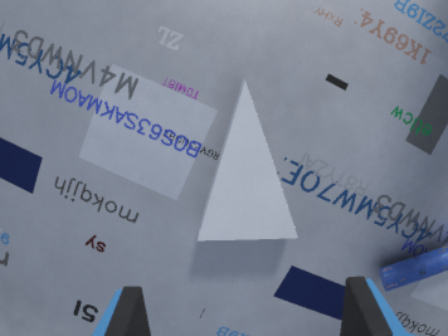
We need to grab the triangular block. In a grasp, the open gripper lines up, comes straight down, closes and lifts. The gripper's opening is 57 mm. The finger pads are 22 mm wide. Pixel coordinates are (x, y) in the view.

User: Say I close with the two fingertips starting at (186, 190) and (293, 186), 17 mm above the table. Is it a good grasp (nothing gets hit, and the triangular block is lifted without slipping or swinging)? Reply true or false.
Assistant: true
